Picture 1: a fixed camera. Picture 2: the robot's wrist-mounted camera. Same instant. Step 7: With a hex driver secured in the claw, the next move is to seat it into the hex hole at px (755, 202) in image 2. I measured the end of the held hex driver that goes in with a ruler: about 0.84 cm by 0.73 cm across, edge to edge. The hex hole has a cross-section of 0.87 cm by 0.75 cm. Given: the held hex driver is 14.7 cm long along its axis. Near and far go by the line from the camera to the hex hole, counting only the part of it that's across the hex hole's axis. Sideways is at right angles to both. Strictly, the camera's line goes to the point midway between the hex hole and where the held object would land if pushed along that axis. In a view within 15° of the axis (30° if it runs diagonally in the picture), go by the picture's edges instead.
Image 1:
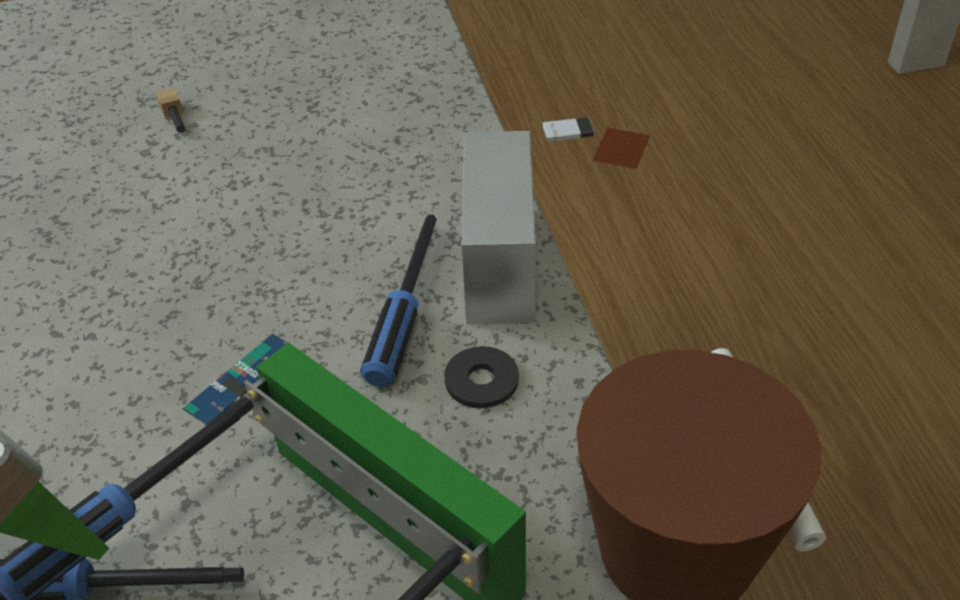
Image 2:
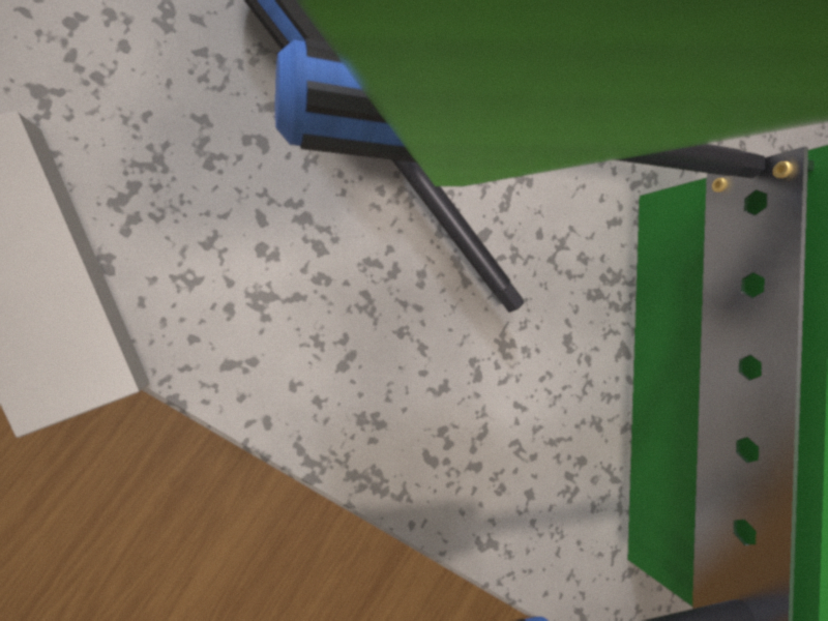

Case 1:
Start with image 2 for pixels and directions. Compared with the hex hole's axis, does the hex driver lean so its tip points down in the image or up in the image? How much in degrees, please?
0°

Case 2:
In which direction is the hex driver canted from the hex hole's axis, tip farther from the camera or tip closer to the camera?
farther

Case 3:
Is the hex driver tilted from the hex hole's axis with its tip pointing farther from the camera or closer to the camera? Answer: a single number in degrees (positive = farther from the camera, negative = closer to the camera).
2

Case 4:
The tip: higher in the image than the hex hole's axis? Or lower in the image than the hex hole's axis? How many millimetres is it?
11.0 mm higher

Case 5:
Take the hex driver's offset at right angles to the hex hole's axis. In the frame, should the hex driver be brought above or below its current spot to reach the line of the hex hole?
Below

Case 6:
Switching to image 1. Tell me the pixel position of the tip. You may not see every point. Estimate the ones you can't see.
(249, 402)

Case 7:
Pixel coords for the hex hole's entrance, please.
(266, 412)

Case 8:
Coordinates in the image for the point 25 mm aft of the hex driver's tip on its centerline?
(212, 430)

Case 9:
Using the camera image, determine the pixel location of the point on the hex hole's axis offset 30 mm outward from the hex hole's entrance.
(221, 447)

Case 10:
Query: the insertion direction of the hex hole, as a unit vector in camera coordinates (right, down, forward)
[0.66, -0.55, 0.51]

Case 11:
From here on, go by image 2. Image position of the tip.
(753, 165)

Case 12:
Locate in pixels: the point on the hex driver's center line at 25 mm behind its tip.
(697, 157)

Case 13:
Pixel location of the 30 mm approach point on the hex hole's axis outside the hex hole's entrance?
(683, 193)

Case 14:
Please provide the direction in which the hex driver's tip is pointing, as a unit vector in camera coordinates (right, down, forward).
[0.94, 0.00, 0.34]

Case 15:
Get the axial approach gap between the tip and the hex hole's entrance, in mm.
1.6

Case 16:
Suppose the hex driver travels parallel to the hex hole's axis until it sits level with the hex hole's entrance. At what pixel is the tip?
(757, 166)

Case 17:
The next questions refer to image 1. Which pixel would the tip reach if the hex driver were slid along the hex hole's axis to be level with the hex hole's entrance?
(251, 400)

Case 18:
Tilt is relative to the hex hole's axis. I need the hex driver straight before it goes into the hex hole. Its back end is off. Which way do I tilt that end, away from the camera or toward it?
Away from the camera.

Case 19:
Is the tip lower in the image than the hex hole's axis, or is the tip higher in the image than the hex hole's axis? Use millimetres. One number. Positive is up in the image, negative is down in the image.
9.4

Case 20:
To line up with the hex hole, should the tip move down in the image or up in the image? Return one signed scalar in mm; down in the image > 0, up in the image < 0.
9.4
